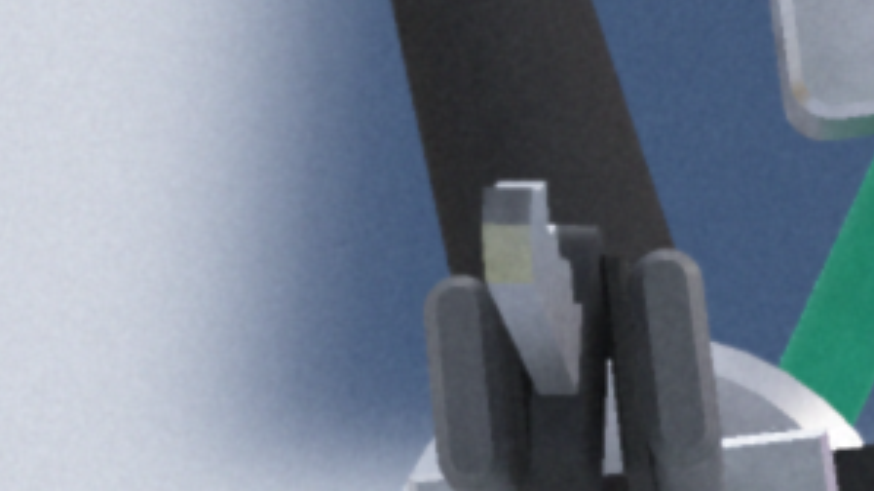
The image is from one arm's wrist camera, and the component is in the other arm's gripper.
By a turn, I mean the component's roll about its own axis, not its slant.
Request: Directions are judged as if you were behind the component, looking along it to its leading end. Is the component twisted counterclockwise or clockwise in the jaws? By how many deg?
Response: 9 degrees counterclockwise
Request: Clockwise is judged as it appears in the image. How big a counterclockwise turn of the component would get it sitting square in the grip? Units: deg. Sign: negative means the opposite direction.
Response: 9
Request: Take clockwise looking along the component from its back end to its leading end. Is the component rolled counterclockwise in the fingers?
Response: yes
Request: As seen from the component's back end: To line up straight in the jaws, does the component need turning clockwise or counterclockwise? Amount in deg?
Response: 9 degrees clockwise
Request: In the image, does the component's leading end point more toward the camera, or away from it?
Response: toward
